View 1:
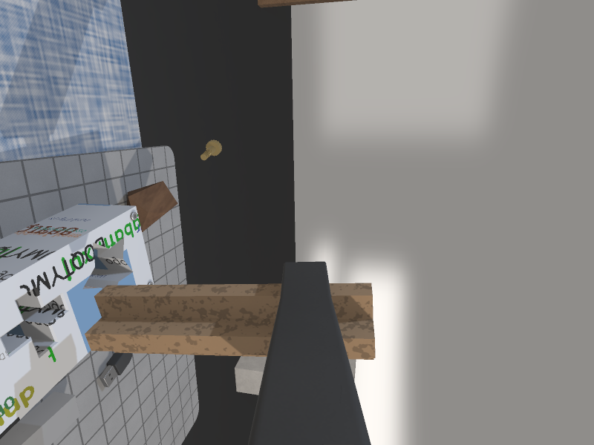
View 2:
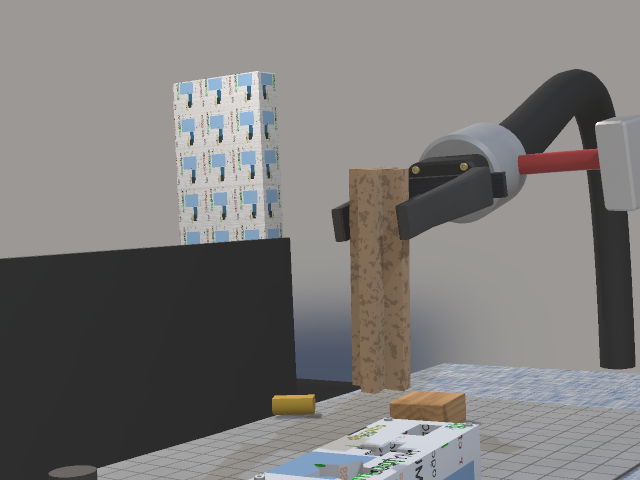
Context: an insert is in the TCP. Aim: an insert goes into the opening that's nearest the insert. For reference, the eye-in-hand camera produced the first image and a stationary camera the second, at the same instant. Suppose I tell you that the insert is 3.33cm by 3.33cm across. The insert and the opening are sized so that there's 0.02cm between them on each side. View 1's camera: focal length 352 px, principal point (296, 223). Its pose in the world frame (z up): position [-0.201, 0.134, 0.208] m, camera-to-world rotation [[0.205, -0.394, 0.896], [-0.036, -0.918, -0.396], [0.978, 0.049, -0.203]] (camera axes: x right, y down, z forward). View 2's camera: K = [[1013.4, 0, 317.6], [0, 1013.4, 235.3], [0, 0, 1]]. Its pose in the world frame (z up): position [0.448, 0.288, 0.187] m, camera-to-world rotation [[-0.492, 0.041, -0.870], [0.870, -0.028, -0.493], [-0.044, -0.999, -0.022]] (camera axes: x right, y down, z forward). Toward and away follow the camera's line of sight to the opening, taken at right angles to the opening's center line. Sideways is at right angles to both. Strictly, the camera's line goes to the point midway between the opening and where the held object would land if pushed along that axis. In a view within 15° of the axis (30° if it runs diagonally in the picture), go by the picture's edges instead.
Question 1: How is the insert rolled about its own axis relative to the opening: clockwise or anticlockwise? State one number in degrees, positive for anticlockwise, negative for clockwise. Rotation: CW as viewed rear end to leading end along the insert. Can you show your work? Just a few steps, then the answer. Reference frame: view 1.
Across its leading end, its midline runs from (100, 290) to (120, 346)
Matched to the opening, that would run from (100, 290) to (120, 345)
So it's rolled about 1° clockwise
So: -1
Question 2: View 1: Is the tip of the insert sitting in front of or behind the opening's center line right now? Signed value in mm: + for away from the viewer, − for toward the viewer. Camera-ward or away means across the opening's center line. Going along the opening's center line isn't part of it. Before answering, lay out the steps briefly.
View 1: leading end at (110, 319), opening at (37, 322)
View 2: leading end at (381, 386), opening at (385, 448)
Let g be the gap along the axis, d the offset away from view 1's camera, and s the offset downward in view 1
s ≈ -5.8 mm
In view 1 it looks 28.8 mm out along the axis: 0.7 g + 0.71 d + 0.01 s = 28.8
In view 2 it looks 35.8 mm out along the axis: 0.97 g - 0.08 d + 0.22 s = 35.8
Solving: g = 38.4 mm, d = 2.7 mm
So: +2.7
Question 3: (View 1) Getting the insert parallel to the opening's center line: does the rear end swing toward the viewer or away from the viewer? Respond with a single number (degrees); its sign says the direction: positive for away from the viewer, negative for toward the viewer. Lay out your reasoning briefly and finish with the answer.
Leading end at (110, 319)
50 mm back along its center line: (205, 320)
If it were straight, that would be at (204, 330)
The difference has a component of 0.1 px away from the viewer
At about 0.9 px/mm, that's 0.1 / 0.9 = 0.1 mm
Its rear end leans asin(0.1 / 50) = 0° that way
So: 0
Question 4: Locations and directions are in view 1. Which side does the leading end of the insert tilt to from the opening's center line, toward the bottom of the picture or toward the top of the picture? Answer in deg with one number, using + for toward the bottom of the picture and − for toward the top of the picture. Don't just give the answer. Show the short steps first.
Leading end at (110, 319)
50 mm back along its center line: (205, 320)
If it were straight, that would be at (204, 330)
The difference has a component of 10.4 px toward the top of the picture
At about 2.24 px/mm, that's 10.4 / 2.24 = 4.6 mm
Its rear end leans asin(4.6 / 50) = 5° that way, so its leading end points toward the bottom of the picture
So: +5
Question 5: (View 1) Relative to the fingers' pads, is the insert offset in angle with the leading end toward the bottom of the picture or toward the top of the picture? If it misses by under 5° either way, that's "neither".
neither
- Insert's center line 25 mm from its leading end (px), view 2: (380, 344)
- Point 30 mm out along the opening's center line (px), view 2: (383, 398)
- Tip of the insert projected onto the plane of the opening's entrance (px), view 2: (384, 451)
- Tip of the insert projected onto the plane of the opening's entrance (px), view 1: (46, 311)
